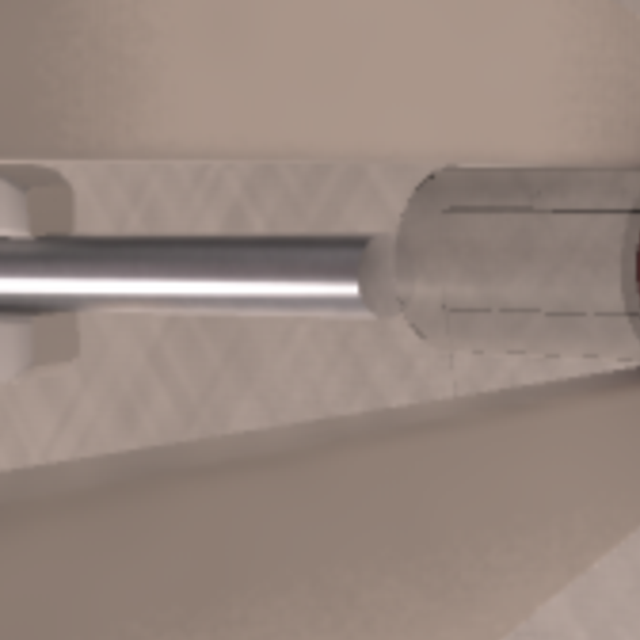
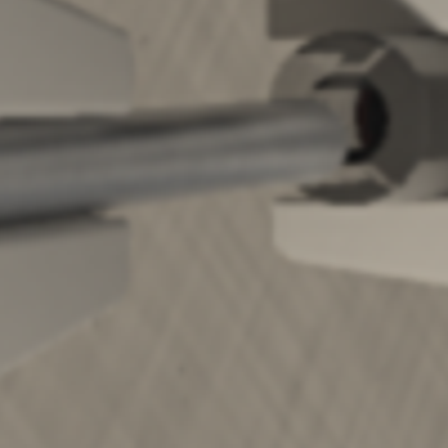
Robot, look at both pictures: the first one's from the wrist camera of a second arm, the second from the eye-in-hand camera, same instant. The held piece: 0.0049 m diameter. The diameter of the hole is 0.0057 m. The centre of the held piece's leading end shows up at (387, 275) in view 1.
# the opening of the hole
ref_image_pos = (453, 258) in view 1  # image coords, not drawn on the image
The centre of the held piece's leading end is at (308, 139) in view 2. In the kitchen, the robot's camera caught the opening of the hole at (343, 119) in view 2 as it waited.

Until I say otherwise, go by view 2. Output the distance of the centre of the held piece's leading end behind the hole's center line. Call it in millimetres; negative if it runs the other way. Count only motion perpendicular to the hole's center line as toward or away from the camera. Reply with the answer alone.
0

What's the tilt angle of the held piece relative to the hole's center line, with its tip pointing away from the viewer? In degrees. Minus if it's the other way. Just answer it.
-1

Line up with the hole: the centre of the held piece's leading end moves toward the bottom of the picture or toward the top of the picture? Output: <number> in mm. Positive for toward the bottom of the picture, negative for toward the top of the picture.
-1

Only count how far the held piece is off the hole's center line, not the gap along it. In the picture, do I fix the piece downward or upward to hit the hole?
Fix it upward in the picture.

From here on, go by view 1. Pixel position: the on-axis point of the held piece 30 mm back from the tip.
(36, 272)

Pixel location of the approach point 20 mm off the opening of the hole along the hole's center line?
(198, 252)

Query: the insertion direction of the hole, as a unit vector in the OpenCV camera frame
[0.87, 0.00, -0.50]

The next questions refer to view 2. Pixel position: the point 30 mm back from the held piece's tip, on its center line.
(85, 163)

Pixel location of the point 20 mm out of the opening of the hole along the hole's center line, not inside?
(217, 124)

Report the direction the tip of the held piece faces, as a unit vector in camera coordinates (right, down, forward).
[0.38, -0.04, 0.92]

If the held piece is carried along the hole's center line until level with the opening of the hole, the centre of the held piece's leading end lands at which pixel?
(338, 137)

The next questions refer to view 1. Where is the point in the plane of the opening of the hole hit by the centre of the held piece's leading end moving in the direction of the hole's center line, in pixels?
(457, 278)
